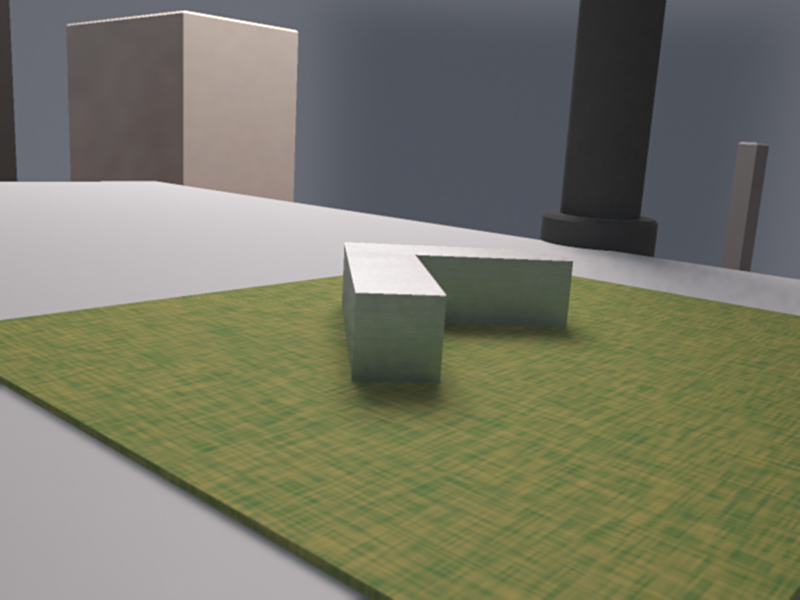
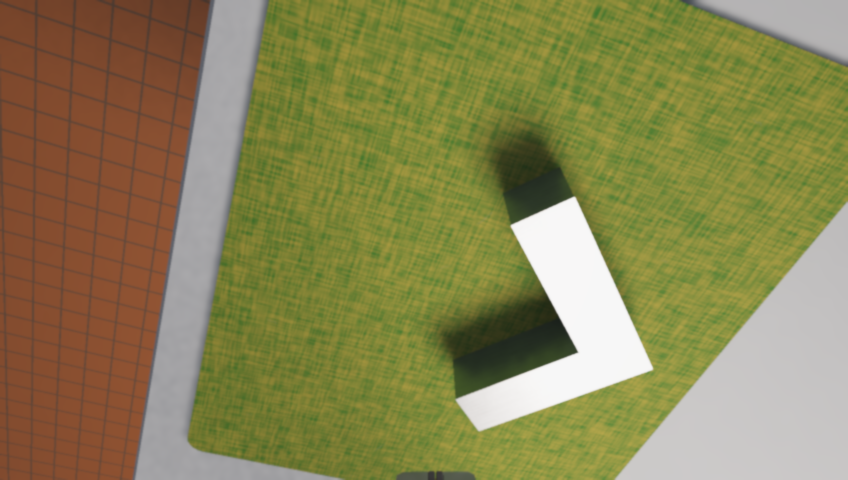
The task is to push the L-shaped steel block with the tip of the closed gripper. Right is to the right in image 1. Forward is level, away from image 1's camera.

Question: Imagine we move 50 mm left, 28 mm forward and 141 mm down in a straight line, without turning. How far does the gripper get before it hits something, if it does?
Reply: About 130 mm
